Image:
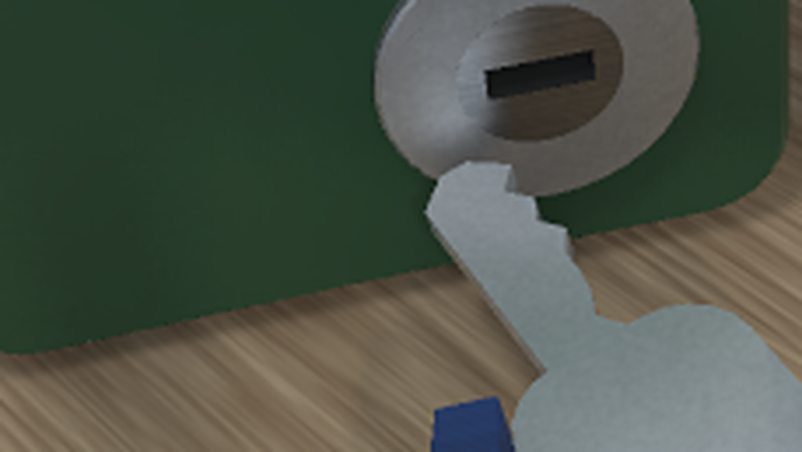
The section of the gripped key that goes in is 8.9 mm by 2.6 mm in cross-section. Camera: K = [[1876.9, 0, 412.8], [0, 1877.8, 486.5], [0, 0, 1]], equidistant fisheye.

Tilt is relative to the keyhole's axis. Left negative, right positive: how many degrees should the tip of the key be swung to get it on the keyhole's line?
16°
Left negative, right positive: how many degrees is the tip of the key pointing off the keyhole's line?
-16°
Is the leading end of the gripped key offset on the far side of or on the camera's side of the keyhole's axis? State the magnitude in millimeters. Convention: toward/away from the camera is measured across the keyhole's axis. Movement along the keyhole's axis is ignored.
Far side, 7 mm
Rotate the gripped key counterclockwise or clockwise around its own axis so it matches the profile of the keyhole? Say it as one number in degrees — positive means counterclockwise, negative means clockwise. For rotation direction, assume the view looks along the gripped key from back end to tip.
-8
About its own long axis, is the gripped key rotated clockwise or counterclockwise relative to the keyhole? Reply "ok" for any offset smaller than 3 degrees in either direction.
Counterclockwise
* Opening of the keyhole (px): (540, 74)
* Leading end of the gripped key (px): (457, 179)
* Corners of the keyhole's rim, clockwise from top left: (484, 70), (593, 49), (595, 79), (488, 100)
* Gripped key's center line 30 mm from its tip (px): (629, 392)
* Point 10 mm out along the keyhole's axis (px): (566, 146)
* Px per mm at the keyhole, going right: 11.5
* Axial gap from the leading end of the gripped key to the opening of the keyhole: 2 mm
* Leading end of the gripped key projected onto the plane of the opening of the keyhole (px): (453, 165)
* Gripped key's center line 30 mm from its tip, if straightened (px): (526, 425)
